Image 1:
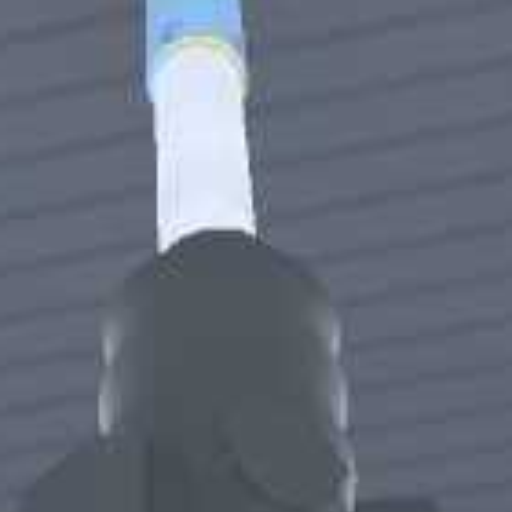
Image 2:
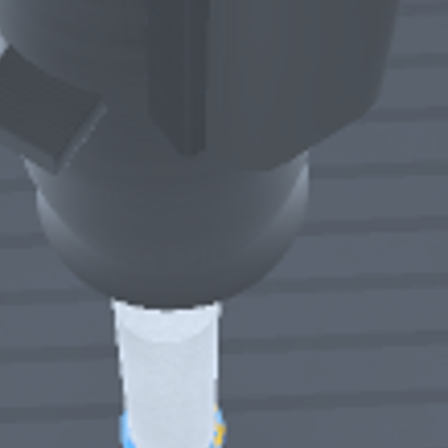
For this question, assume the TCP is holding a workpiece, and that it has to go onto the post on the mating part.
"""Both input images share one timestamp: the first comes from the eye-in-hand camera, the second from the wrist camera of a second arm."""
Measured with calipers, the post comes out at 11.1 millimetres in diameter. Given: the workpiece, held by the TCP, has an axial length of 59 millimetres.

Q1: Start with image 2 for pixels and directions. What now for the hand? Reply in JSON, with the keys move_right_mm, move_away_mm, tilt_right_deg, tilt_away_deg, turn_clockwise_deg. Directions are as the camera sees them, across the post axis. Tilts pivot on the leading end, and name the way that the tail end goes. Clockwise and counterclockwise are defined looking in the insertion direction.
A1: {"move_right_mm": -1.3, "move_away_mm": -0.9, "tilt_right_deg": 2, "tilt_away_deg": 1, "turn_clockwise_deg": 0}
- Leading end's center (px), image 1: (220,284)
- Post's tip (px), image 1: (207,240)
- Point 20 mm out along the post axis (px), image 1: (213,347)
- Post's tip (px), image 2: (166,293)
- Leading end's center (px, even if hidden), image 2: (176,235)
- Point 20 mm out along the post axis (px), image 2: (161,190)
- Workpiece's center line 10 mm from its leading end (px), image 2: (171,181)
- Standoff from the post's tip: 10 mm
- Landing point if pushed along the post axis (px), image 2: (178,285)
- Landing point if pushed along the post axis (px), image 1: (216,231)
